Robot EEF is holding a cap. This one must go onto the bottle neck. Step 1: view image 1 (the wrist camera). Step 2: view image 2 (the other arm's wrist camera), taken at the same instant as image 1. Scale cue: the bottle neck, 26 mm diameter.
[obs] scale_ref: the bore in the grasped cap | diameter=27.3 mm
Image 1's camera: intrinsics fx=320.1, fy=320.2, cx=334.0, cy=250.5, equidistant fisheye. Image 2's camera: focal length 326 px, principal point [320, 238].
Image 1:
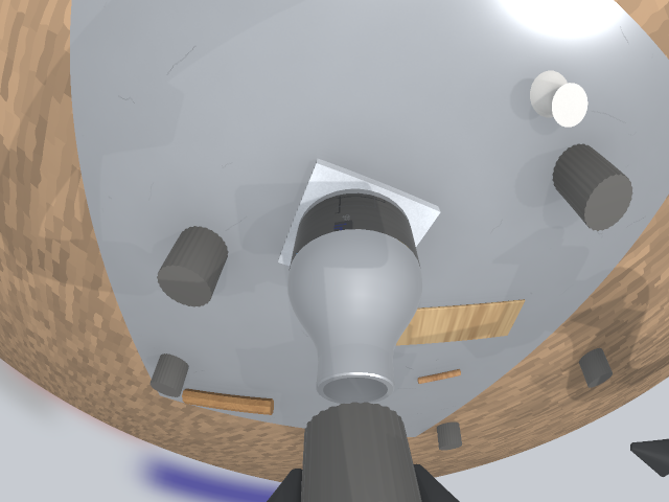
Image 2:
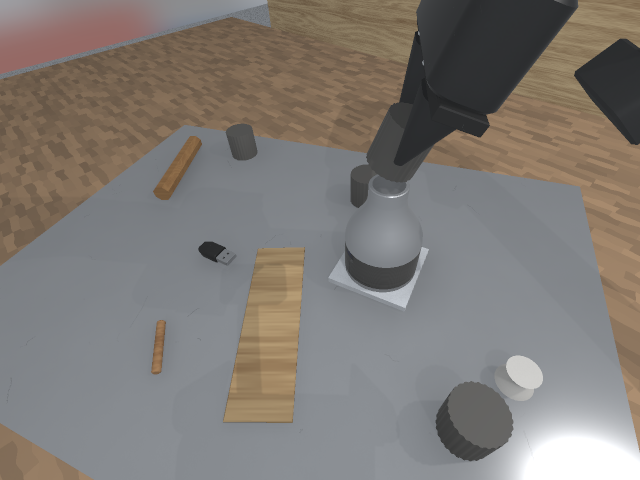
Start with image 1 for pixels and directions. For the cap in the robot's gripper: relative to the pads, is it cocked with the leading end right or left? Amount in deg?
0 degrees
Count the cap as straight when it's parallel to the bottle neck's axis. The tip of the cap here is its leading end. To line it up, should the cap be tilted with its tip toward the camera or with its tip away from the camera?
Tilt it 20° with its tip toward the camera.
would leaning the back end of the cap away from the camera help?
yes
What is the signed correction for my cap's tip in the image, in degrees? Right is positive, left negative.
4°
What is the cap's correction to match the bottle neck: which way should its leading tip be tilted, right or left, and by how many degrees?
Right, 4 degrees
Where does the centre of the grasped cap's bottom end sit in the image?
[354, 433]
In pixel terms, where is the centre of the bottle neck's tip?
[355, 391]
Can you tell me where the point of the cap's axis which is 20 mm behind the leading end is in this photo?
[359, 488]
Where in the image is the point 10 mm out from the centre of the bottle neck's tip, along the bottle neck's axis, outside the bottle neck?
[355, 419]
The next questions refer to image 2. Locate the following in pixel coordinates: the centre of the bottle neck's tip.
[389, 184]
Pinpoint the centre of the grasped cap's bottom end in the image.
[390, 164]
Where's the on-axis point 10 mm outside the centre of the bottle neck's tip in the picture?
[390, 170]
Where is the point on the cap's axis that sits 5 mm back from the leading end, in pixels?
[393, 157]
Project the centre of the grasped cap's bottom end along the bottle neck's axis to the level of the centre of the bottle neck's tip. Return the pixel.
[387, 183]
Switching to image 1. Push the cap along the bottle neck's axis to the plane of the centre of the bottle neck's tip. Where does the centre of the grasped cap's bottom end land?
[354, 392]
